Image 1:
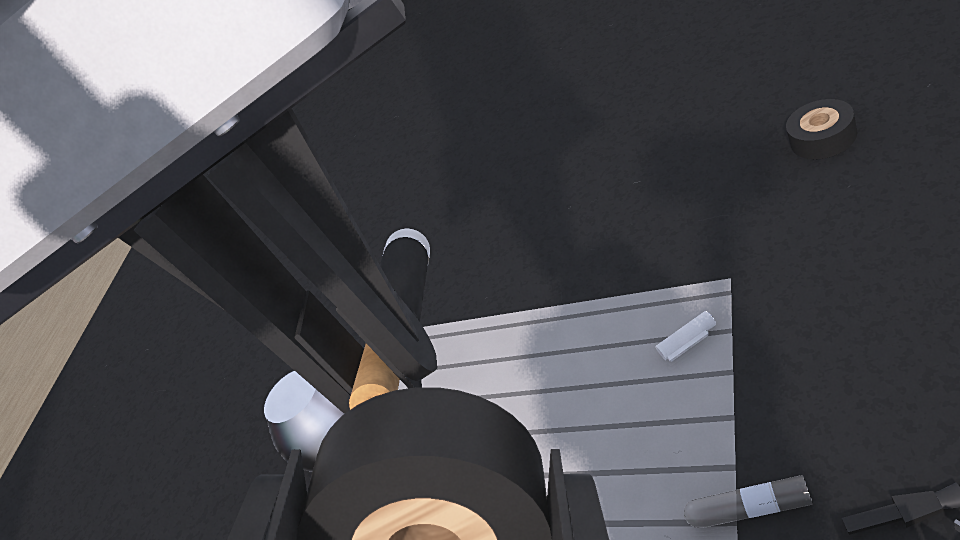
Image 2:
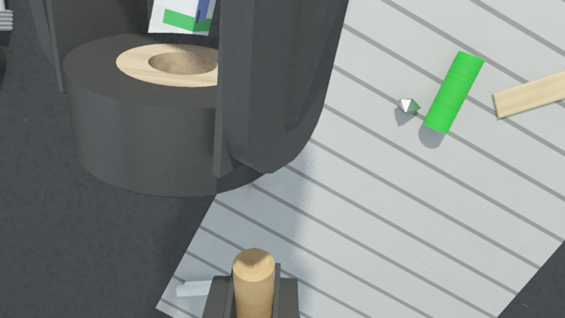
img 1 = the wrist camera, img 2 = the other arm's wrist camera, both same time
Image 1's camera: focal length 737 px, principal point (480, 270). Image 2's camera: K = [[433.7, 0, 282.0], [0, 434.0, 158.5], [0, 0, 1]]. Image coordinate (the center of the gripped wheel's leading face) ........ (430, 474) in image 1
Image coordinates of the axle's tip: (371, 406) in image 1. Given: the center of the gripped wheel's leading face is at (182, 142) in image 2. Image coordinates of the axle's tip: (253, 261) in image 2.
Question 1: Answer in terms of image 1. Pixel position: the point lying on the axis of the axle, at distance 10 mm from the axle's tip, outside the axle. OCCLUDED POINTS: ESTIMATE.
(365, 432)

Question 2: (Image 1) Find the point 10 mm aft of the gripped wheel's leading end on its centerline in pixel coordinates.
(427, 519)

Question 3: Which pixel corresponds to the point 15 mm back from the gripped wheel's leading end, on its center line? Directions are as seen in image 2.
(183, 69)

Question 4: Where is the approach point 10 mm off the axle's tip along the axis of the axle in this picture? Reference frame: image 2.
(252, 231)

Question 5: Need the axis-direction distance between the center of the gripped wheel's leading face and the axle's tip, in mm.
30.5 mm

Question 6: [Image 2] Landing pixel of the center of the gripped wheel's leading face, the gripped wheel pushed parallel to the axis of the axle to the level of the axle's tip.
(197, 245)

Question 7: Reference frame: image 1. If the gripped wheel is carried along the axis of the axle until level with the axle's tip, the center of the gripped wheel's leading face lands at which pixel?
(436, 388)

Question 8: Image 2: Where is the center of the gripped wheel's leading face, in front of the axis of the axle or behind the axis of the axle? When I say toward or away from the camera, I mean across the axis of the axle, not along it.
behind

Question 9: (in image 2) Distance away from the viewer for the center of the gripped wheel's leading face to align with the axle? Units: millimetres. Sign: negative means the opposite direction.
-6.9

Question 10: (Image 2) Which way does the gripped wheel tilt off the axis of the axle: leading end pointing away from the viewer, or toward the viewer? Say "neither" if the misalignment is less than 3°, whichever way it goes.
toward

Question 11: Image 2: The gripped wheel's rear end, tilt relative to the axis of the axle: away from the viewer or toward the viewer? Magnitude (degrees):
away, 6°

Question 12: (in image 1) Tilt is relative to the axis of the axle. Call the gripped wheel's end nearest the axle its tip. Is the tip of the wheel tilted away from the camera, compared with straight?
No

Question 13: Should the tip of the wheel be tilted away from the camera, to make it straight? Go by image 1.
Yes
